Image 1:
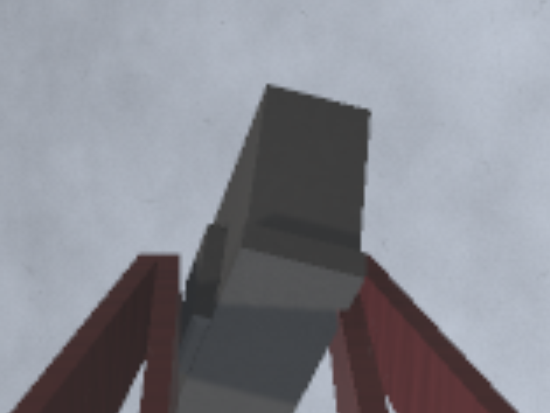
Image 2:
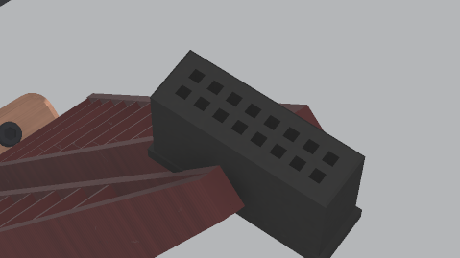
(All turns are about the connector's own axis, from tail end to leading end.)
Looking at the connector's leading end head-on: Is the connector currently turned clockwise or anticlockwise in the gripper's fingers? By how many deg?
anticlockwise, 13 deg

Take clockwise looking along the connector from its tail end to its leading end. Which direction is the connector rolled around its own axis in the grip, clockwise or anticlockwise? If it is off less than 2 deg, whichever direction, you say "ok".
clockwise

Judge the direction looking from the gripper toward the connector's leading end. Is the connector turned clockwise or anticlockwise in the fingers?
clockwise
